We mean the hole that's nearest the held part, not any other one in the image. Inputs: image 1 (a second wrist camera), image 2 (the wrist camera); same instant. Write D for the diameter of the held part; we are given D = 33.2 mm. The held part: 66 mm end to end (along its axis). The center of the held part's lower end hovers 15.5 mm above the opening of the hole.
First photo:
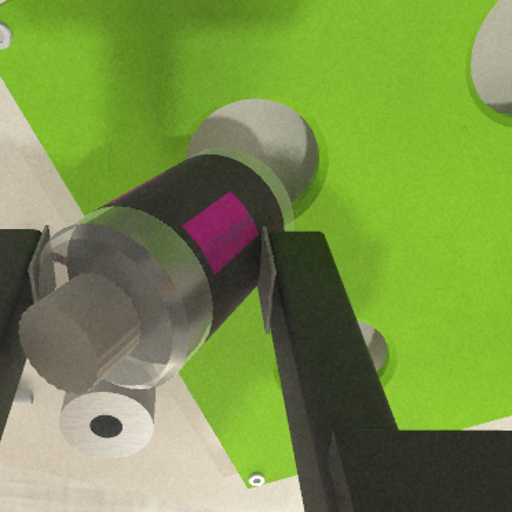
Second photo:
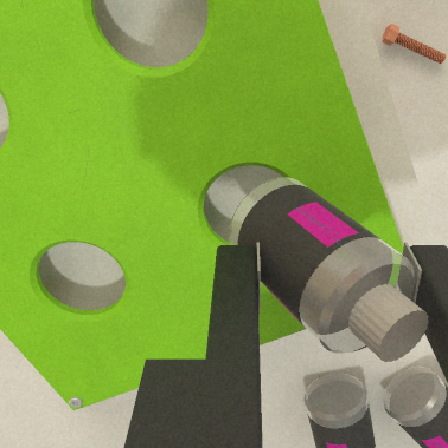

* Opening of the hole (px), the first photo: (252, 167)
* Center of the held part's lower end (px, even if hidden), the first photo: (232, 211)
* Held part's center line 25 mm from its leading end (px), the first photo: (182, 251)
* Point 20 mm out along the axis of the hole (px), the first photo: (260, 202)
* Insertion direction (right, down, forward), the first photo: [0.00, -0.53, 0.85]
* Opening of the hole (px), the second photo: (250, 212)
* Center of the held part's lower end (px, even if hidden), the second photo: (268, 219)
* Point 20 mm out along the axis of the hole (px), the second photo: (251, 238)
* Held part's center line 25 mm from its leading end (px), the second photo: (311, 256)
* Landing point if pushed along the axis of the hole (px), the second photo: (267, 200)
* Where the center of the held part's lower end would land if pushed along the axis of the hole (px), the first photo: (229, 184)
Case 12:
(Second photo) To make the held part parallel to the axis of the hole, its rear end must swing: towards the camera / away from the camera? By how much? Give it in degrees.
6.8° towards
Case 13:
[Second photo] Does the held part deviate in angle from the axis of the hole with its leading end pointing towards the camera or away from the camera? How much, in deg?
6.8° towards
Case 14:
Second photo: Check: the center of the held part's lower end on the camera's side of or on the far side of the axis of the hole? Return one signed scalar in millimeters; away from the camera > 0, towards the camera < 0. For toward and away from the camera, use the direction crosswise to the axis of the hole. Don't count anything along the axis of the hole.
-4.4
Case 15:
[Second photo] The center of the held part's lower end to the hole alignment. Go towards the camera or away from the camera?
Away
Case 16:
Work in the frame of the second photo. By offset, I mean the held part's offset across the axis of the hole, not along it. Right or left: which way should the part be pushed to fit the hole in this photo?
It should be pushed to the left.
